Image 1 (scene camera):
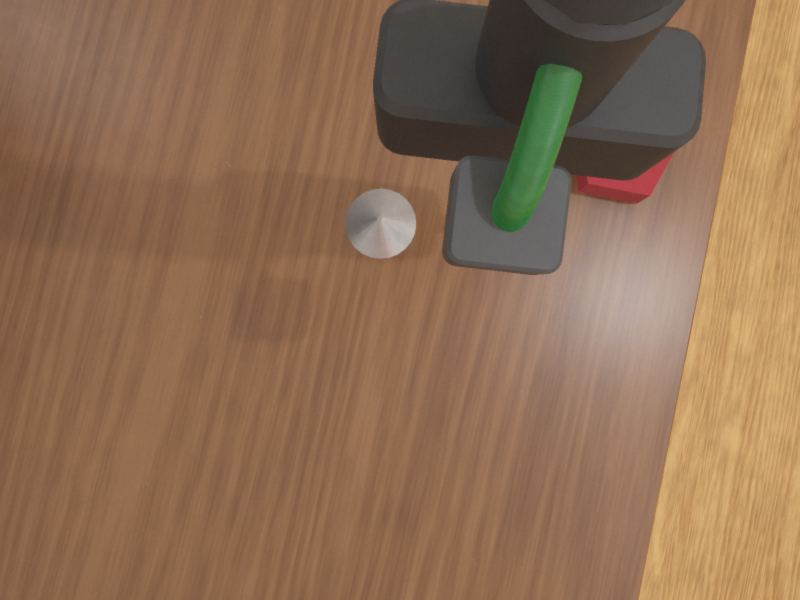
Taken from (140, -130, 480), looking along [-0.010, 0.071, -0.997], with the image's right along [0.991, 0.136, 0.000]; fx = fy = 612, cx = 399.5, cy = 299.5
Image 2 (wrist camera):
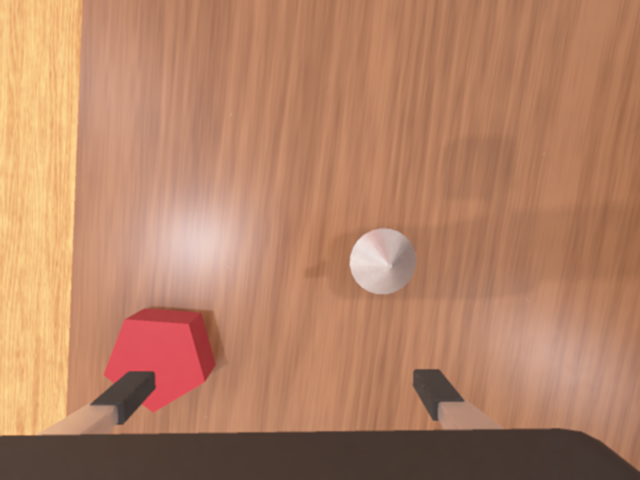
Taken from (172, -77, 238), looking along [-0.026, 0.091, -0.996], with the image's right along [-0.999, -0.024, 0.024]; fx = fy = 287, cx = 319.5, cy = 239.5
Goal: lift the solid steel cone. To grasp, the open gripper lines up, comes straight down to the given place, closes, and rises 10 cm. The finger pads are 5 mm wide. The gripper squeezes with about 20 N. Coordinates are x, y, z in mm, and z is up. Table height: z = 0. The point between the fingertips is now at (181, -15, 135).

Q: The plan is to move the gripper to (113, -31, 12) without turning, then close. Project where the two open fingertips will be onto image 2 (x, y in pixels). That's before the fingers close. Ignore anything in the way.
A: (326, 272) and (445, 272)

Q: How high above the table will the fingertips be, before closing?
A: 12 mm

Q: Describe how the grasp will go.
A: It slips out of the fingers as they lift.

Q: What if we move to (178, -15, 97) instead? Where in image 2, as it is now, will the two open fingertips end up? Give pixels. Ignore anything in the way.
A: (202, 336) and (392, 335)

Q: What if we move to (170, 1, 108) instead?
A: (212, 377) and (413, 376)

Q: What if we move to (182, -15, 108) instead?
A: (186, 346) and (391, 345)

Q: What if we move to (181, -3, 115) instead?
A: (181, 378) and (395, 377)

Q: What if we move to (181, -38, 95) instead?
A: (197, 289) and (388, 289)

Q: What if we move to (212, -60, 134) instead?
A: (65, 255) and (333, 256)
